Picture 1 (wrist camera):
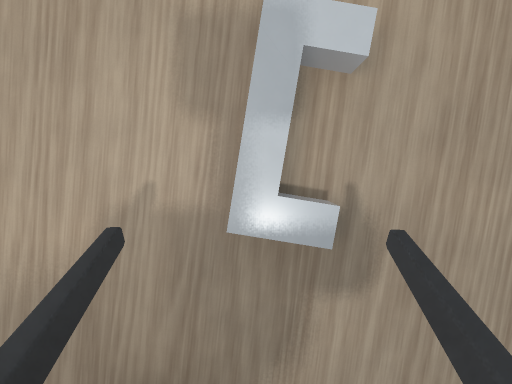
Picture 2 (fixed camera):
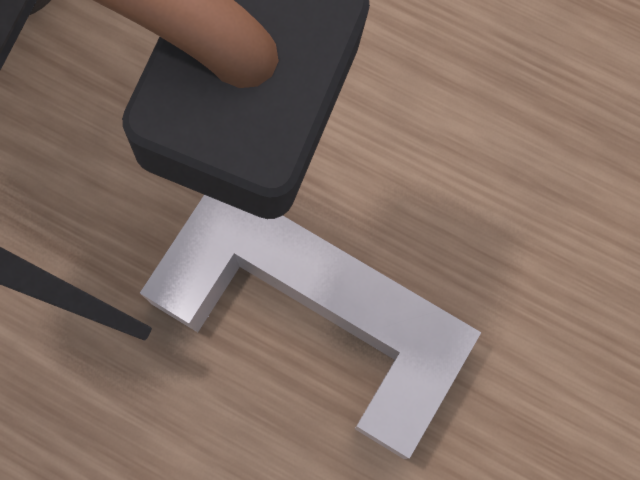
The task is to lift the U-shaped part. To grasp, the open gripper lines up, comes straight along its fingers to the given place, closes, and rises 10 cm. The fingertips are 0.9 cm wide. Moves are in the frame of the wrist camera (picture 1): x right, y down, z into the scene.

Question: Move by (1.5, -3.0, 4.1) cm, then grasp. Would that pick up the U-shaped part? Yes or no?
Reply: Yes

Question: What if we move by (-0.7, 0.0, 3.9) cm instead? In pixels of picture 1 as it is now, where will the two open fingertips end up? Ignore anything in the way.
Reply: (143, 224) and (339, 226)

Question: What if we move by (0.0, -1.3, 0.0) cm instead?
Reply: (123, 199) and (387, 201)

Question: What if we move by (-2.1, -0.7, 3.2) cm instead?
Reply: (110, 210) and (315, 212)

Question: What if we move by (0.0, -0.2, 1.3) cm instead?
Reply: (137, 226) and (373, 228)

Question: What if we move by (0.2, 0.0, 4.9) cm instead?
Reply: (167, 221) and (350, 223)

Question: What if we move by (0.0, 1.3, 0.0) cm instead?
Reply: (123, 268) and (387, 271)
